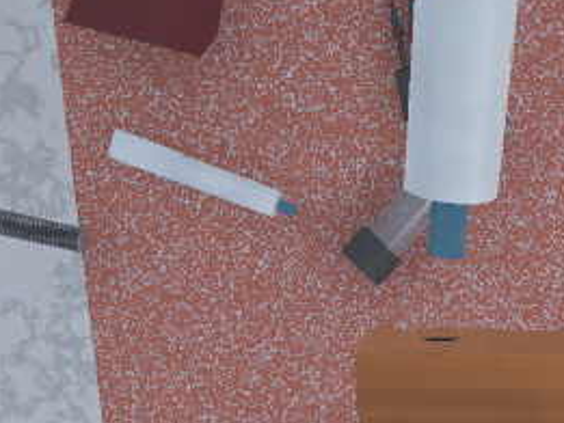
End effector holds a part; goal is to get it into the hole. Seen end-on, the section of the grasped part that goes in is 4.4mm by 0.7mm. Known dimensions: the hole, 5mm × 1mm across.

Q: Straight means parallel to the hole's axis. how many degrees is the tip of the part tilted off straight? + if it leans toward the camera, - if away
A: -6°
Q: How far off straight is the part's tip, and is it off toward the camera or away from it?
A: 6°, away from the camera
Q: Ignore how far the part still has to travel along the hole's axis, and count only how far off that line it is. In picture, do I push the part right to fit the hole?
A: No
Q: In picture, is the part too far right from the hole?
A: Yes
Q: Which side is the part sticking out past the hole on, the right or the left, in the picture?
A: right
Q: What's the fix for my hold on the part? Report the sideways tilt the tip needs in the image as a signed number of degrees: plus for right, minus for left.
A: 5°
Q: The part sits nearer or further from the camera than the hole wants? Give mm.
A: Nearer, 5 mm.
